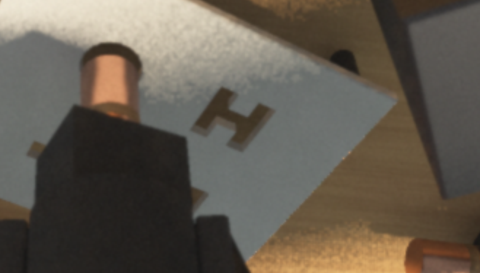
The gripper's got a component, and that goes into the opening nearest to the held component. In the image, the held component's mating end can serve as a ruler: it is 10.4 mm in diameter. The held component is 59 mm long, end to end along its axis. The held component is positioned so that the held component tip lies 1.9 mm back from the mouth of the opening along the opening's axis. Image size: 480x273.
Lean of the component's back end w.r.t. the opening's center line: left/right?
right
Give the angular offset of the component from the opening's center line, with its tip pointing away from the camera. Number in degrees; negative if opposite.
-11
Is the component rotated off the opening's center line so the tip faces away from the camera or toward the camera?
toward
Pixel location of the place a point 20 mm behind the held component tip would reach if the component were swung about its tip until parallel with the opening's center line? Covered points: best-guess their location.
[101, 148]
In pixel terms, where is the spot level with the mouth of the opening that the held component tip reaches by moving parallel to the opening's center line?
[109, 68]
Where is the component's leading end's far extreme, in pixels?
[106, 92]
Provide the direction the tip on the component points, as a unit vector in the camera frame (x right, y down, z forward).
[-0.04, -0.80, 0.59]
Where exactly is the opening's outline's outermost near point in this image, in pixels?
[113, 43]
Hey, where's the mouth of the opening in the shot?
[111, 68]
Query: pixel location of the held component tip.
[109, 74]
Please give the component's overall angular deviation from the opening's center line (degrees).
12
